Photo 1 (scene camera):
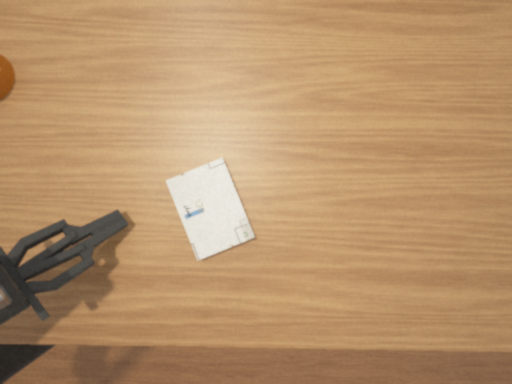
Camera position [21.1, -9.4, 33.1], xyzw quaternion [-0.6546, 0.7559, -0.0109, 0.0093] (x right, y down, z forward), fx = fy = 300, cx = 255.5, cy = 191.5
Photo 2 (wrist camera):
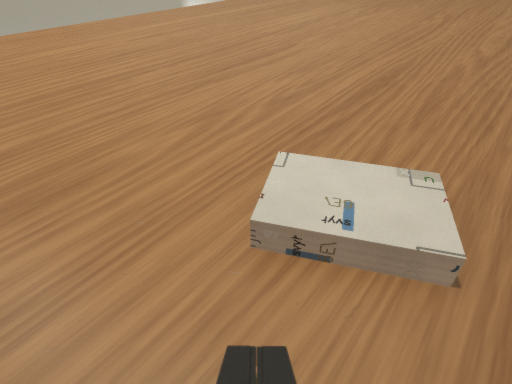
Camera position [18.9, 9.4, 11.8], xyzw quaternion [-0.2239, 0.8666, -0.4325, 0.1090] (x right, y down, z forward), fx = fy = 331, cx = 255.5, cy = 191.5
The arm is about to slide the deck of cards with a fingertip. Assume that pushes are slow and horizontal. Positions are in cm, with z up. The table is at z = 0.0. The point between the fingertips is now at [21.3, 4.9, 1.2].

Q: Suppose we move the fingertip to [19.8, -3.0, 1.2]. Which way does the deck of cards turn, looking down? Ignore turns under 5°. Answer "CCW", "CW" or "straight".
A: CCW
